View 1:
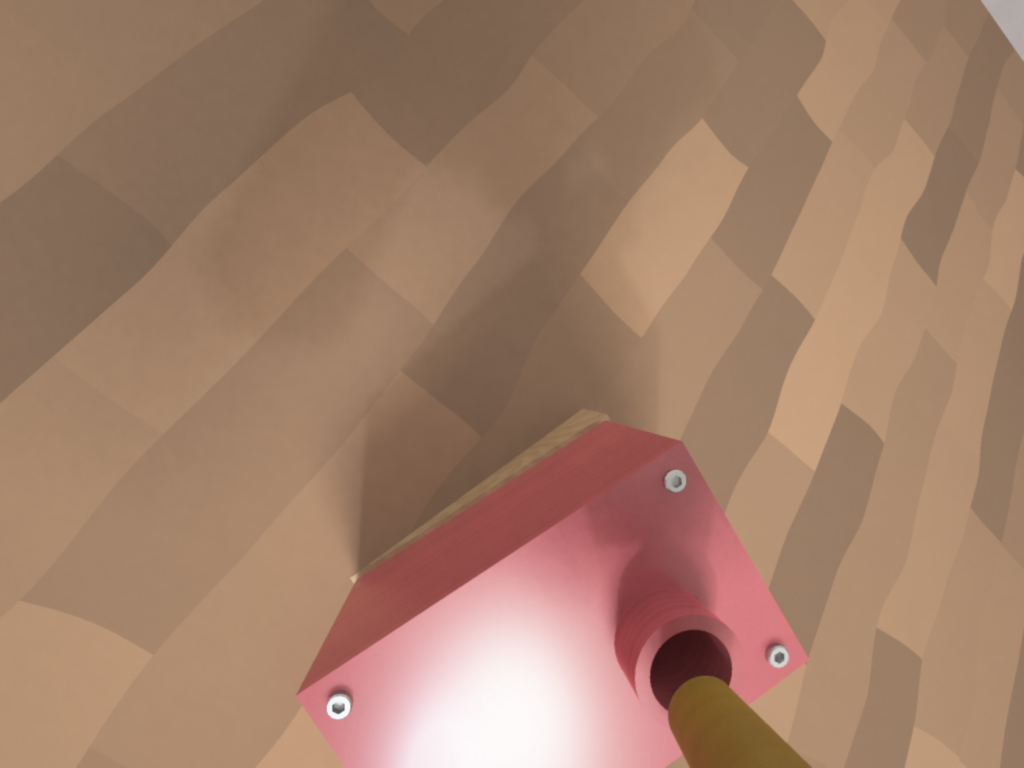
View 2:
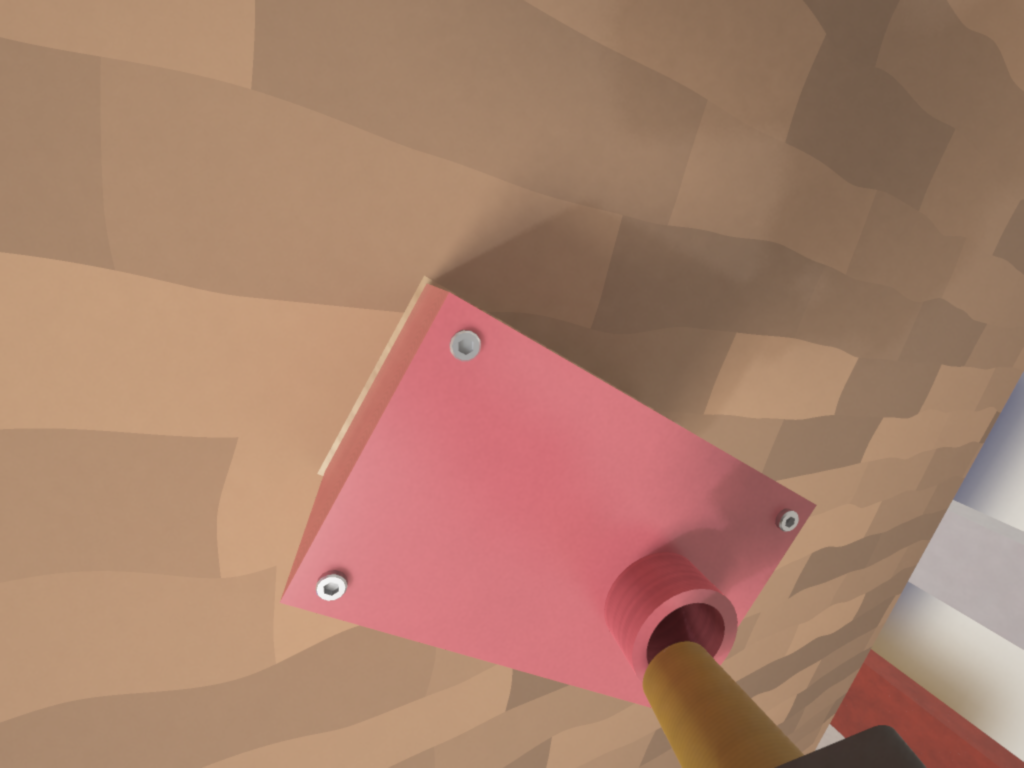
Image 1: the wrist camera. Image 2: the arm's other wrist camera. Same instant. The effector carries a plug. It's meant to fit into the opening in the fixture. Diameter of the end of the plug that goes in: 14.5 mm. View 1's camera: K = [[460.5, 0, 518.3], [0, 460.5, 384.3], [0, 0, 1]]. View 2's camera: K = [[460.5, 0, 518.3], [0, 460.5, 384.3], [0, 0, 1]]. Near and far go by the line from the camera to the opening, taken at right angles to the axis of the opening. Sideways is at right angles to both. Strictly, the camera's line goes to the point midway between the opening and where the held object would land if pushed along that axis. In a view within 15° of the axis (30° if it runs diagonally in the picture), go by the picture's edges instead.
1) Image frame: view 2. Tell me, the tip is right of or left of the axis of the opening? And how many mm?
4.5 mm left

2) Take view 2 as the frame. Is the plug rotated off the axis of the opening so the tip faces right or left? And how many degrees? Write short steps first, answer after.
Tip at (676, 673)
10 mm back along its center line: (717, 732)
If it were straight, that would be at (717, 732)
The difference has a component of 0.0 px left
At about 7.17 px/mm, that's 0.0 / 7.17 = 0.0 mm
Its tail end leans asin(0.0 / 10) = 0° that way
Answer: 0°
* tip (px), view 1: (702, 712)
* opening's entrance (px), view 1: (691, 673)
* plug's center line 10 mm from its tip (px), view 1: (739, 762)
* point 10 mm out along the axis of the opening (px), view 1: (724, 715)
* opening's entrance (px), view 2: (686, 641)
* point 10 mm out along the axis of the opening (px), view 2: (726, 692)
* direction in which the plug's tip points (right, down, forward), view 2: [-0.25, -0.23, 0.94]
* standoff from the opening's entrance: 3.2 mm
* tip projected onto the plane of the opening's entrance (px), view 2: (665, 657)
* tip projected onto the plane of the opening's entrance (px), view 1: (692, 698)

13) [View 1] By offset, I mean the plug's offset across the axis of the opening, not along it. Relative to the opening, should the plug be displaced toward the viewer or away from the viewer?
Toward the viewer
